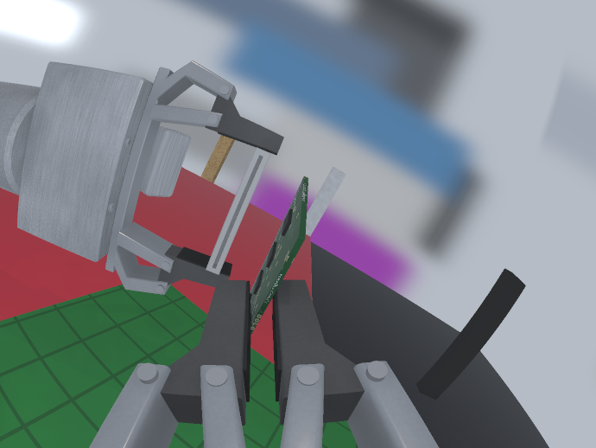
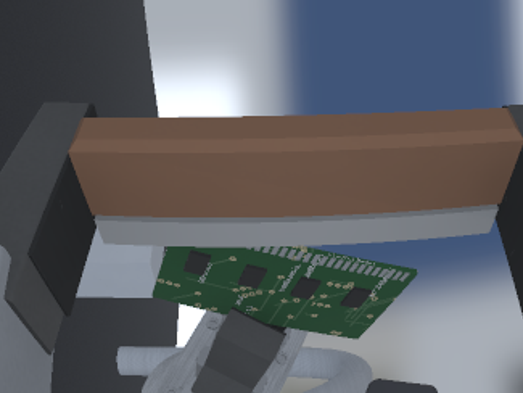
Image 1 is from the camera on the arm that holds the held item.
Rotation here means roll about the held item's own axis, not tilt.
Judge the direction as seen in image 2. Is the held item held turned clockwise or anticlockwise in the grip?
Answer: Anticlockwise
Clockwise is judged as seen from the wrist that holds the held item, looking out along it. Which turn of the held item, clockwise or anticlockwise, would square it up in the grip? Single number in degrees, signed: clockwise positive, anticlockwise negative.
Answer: -19
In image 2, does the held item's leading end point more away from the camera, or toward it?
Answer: Toward
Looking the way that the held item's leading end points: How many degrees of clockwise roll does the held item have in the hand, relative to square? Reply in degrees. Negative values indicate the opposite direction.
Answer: 19
